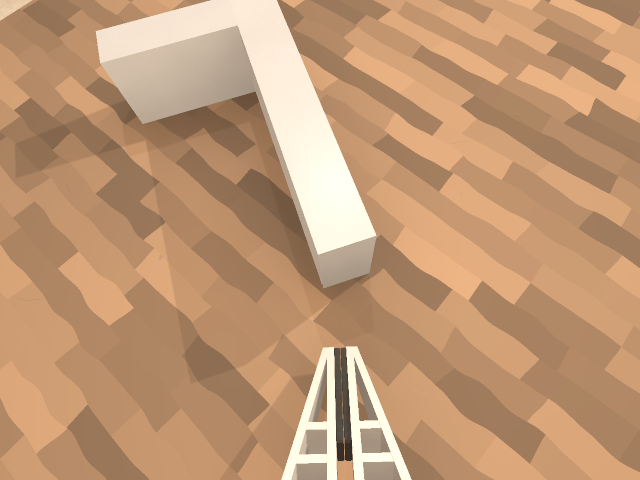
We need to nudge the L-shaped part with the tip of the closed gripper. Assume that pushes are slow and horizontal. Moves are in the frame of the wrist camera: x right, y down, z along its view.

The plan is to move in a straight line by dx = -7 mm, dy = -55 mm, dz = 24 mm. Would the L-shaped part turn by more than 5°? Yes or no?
Yes

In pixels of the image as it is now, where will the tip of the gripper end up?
(318, 196)

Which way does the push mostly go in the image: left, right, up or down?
up
